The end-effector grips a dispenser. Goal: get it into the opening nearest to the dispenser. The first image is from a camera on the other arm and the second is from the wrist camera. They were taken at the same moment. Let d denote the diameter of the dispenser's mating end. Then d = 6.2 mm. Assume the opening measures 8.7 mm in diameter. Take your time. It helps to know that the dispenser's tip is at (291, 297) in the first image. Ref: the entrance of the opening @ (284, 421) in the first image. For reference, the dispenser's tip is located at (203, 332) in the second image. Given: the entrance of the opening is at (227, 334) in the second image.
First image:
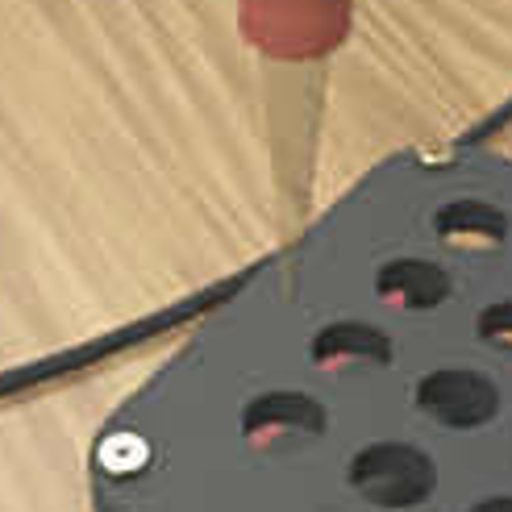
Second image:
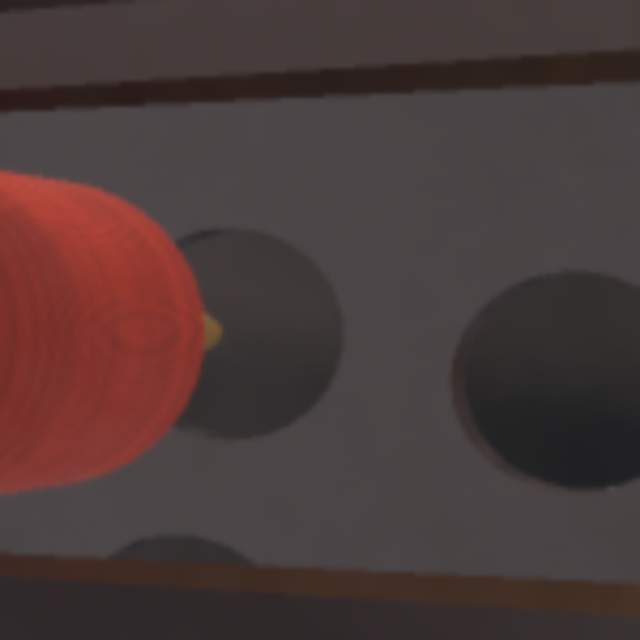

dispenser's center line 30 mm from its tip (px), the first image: (295, 25)
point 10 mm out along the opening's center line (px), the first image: (284, 347)
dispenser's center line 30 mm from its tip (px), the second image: (40, 332)
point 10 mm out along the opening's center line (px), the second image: (185, 334)
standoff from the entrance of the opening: 15 mm
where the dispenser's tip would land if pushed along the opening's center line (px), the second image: (267, 332)
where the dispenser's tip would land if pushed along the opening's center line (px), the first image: (289, 411)
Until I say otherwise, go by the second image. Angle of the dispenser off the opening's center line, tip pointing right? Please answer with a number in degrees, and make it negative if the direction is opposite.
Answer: 0
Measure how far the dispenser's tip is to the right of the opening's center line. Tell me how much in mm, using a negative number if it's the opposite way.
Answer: 1
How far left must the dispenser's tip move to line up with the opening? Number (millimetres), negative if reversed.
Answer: 1
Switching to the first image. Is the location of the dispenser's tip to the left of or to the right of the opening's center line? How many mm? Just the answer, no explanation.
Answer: right, 1 mm
